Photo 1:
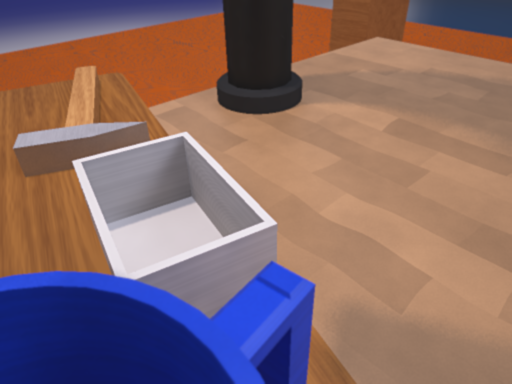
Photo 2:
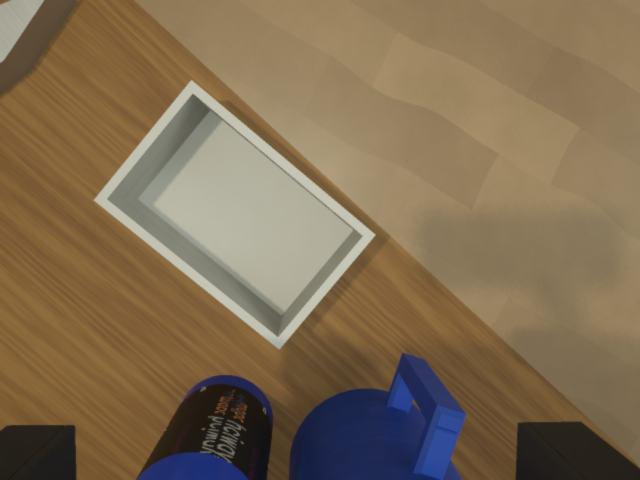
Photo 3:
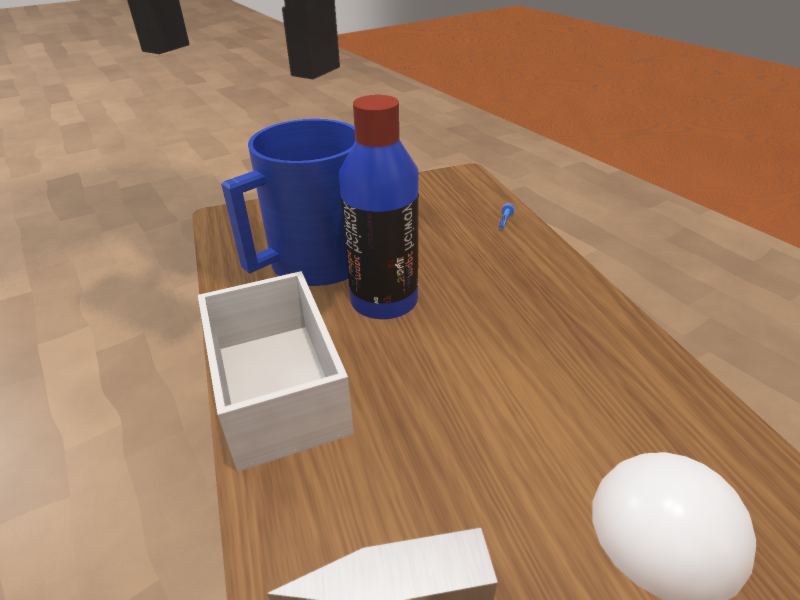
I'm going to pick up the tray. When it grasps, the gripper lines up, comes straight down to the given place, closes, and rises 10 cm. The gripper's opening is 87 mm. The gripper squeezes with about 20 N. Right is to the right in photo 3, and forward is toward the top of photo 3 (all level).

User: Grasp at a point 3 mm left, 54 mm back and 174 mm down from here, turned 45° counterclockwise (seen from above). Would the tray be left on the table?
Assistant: No.
